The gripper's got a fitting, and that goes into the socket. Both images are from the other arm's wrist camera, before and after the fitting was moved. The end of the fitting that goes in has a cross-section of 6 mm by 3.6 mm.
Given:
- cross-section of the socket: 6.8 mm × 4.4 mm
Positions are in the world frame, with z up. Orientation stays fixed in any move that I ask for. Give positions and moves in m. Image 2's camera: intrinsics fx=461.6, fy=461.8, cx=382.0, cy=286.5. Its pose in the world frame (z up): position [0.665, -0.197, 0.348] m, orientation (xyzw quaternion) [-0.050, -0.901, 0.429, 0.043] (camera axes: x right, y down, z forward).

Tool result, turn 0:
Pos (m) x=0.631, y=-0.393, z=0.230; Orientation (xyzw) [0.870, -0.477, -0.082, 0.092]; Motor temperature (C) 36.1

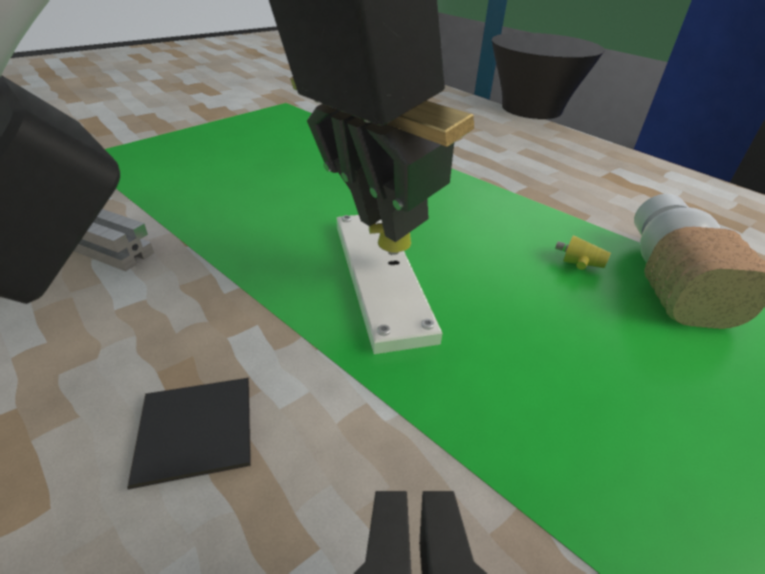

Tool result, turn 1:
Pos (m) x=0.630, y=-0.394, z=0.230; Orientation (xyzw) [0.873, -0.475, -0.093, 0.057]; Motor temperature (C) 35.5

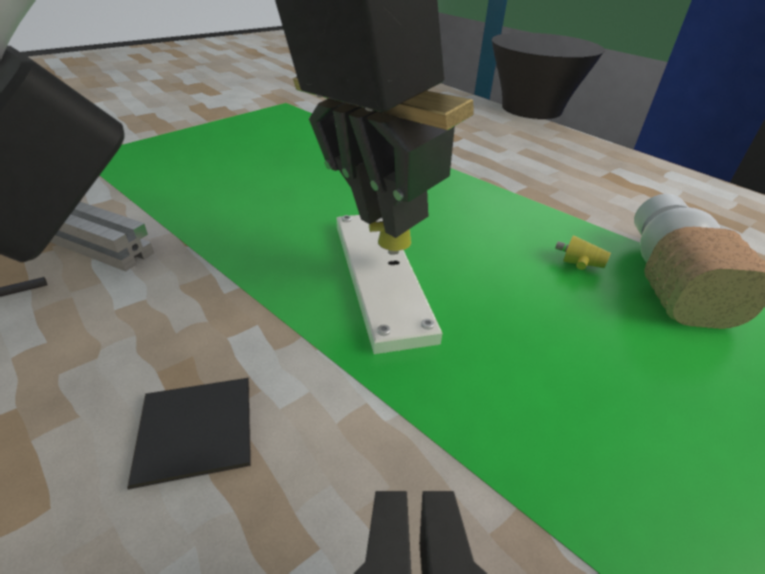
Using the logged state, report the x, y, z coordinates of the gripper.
x=0.630, y=-0.394, z=0.230
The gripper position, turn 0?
x=0.631, y=-0.393, z=0.230
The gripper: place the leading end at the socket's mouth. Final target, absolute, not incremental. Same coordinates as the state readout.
x=0.629, y=-0.398, z=0.221
